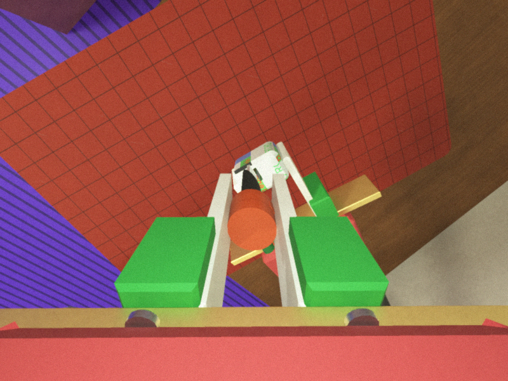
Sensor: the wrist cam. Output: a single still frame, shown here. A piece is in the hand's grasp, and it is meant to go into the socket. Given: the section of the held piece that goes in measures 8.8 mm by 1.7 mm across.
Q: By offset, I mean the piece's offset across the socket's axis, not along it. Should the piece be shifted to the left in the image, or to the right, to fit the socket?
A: It should be shifted to the right.

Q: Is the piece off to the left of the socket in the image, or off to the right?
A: It's off to the left.

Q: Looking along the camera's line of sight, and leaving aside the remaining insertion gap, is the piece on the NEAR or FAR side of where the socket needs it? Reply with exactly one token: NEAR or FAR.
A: NEAR

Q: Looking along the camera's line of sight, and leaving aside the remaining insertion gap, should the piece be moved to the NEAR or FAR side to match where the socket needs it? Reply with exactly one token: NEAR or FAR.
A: FAR

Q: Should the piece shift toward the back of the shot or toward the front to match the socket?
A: Toward the back

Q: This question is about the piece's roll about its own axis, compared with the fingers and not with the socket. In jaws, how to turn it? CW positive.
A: +28°

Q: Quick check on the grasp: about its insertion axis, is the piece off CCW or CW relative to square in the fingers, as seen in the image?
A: CCW
